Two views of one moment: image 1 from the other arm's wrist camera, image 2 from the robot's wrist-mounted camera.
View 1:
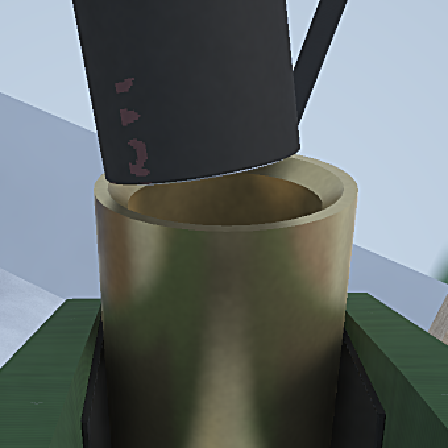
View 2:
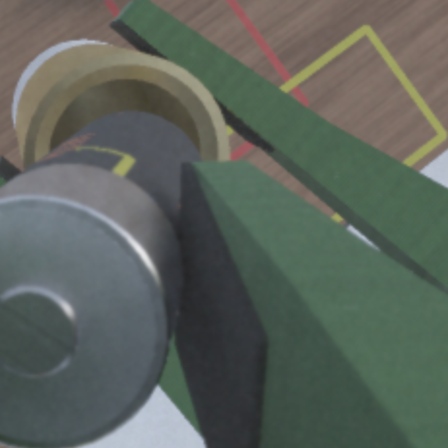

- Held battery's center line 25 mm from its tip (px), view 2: (106, 222)
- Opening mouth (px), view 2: (126, 157)
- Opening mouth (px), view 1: (224, 183)
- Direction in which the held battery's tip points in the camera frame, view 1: [0.16, 0.92, 0.35]
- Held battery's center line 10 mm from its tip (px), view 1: (186, 53)
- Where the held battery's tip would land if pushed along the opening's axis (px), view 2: (128, 182)
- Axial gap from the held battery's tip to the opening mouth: 2.4 mm
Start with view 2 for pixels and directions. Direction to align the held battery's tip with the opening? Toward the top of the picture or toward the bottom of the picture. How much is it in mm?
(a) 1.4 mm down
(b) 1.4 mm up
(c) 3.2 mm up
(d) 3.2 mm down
c
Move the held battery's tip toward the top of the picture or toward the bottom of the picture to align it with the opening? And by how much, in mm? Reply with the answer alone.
3.2 mm up
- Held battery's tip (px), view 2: (131, 185)
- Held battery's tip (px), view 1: (202, 166)
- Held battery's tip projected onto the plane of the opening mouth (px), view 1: (202, 191)
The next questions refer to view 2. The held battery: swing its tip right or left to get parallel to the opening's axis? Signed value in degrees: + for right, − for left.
-13
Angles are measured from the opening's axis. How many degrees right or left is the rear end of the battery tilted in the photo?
13° left.
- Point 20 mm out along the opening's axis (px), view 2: (148, 180)
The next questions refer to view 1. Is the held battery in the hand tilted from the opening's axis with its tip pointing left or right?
Right
